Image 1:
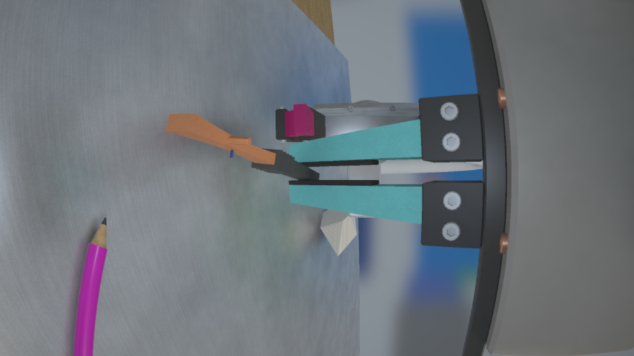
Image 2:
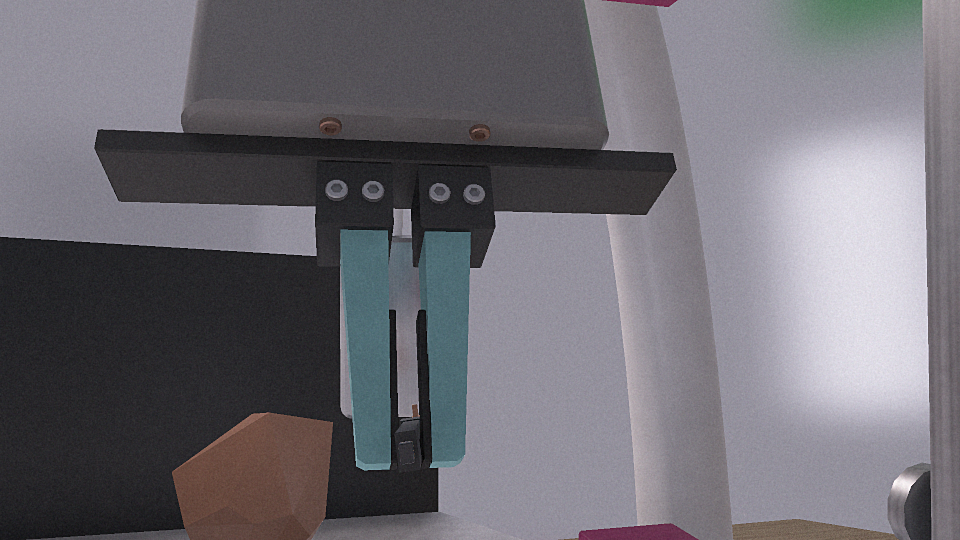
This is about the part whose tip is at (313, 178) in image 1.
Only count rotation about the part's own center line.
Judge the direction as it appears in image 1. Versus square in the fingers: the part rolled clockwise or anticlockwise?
clockwise
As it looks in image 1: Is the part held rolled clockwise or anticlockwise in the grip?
clockwise
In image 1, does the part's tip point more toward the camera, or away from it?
away
